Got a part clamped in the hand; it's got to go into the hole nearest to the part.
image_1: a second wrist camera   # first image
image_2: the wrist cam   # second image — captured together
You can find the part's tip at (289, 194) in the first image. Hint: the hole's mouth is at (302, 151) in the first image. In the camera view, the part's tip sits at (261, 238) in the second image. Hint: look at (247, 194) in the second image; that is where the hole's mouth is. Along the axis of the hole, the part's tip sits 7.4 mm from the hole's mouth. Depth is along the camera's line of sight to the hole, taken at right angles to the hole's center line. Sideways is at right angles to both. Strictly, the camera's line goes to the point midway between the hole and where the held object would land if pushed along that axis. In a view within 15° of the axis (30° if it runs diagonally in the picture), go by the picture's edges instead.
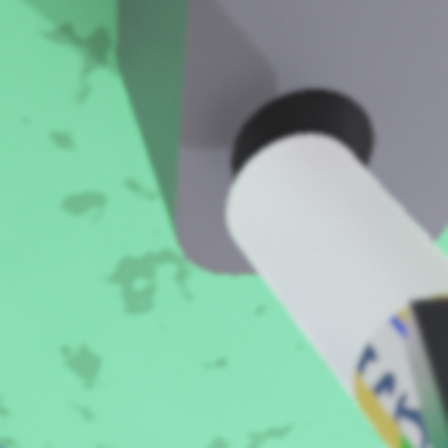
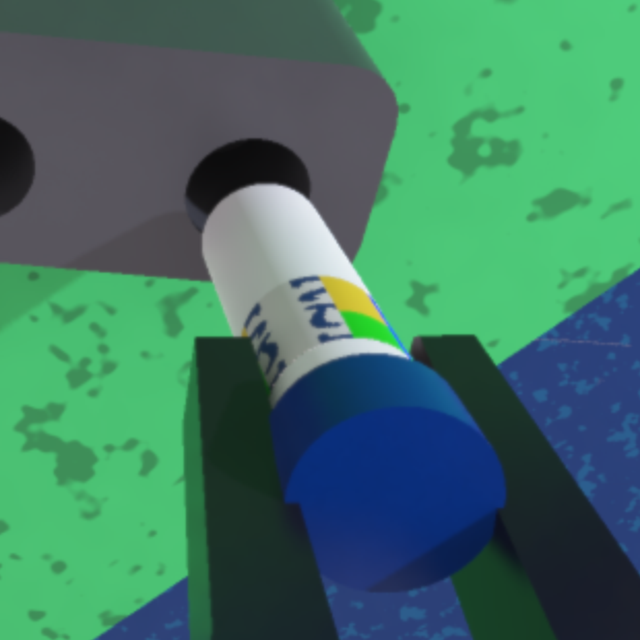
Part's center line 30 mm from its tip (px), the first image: (399, 326)
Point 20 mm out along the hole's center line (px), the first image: (345, 238)
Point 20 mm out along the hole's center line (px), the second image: (272, 260)
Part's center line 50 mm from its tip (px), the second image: (337, 389)
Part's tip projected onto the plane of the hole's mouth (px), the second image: (252, 214)
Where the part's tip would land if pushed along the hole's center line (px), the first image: (275, 163)
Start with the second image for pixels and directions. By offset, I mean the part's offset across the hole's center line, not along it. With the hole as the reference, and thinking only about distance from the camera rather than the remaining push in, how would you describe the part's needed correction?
Closer to the camera
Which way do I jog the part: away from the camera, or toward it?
toward
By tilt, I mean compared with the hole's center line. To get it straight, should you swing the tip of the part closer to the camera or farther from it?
closer
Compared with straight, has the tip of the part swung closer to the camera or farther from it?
farther
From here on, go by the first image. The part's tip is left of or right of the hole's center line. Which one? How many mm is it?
Left, 4 mm
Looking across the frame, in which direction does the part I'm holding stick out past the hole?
To the left.
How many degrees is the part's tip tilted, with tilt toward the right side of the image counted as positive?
-9.6°
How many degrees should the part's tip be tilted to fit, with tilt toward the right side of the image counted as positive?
9.6°
